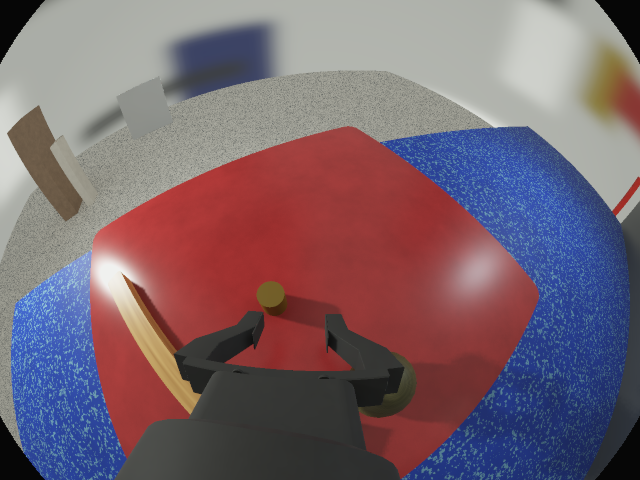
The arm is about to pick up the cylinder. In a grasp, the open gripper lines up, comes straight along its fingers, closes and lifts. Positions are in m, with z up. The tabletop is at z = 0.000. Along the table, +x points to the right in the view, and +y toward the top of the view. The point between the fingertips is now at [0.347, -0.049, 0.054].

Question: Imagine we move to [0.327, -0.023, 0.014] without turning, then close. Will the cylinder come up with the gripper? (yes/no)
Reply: yes

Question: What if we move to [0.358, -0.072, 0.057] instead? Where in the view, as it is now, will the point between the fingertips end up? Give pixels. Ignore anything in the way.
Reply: [309, 355]

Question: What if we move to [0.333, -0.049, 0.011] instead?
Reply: [280, 333]

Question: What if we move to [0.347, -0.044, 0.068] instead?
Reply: [292, 306]

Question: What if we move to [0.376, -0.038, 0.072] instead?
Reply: [340, 295]

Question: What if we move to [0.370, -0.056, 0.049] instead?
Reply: [327, 333]

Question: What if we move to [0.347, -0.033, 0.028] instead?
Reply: [297, 310]

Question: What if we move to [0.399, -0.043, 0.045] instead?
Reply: [368, 316]
